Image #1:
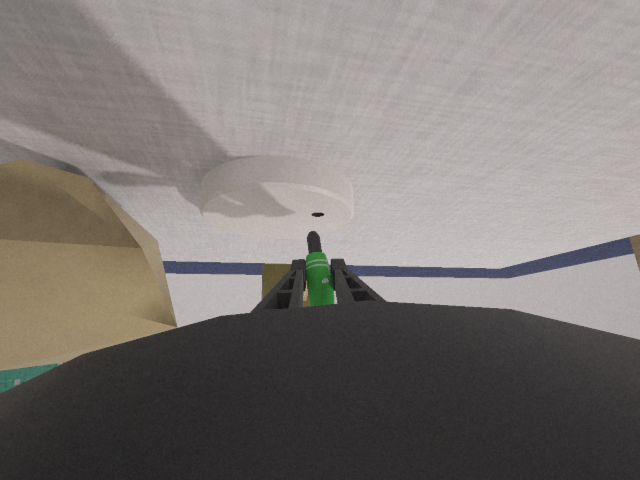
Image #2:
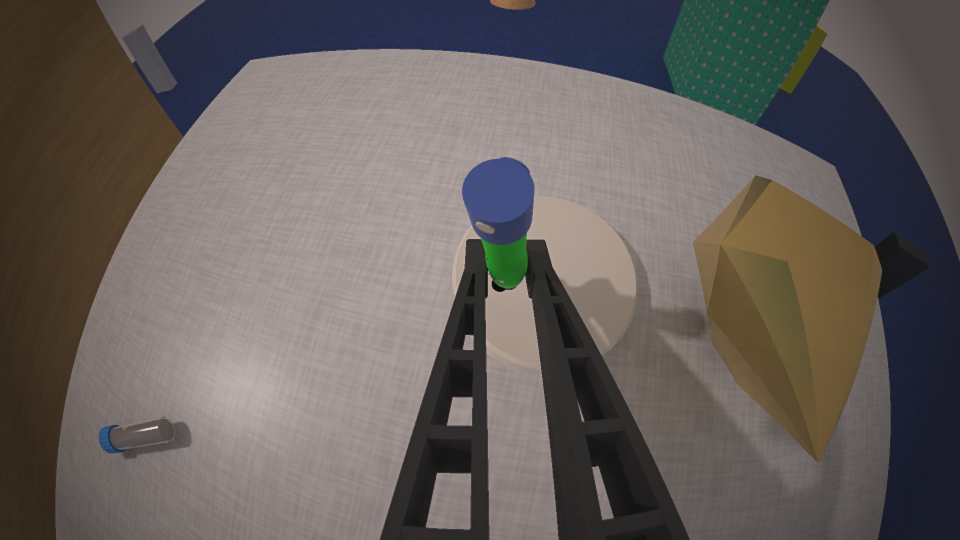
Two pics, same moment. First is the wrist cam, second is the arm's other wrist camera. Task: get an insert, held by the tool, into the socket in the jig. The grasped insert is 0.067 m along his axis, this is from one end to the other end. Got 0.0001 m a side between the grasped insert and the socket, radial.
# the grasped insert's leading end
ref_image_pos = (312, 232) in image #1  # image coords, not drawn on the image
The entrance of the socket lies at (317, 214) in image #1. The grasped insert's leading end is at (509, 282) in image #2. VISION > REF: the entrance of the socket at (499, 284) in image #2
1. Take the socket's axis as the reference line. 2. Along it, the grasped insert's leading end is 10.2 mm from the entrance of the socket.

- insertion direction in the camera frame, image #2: [0.00, 0.43, 0.90]
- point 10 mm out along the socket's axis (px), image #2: (501, 272)
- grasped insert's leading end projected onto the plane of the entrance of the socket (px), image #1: (312, 211)
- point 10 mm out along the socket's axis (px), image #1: (318, 234)
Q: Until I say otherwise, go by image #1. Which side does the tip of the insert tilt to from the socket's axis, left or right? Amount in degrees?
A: left, 6°
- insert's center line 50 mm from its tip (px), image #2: (503, 228)
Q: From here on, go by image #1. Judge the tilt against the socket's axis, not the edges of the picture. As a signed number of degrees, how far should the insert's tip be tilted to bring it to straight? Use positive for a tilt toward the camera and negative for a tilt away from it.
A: +10°
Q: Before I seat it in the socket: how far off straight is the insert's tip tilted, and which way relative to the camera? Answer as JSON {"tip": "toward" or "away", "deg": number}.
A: {"tip": "away", "deg": 10}
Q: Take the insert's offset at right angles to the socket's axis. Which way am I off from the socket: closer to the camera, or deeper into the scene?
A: Closer to the camera.
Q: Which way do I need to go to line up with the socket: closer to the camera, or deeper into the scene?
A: Deeper into the scene.
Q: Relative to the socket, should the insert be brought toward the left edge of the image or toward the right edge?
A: It should be brought toward the right edge.
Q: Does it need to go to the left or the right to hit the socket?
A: right
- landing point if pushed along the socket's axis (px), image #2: (507, 294)
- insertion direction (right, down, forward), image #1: [-0.02, -0.96, 0.27]
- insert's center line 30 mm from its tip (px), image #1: (321, 296)
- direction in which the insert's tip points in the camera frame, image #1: [-0.13, -0.89, 0.44]
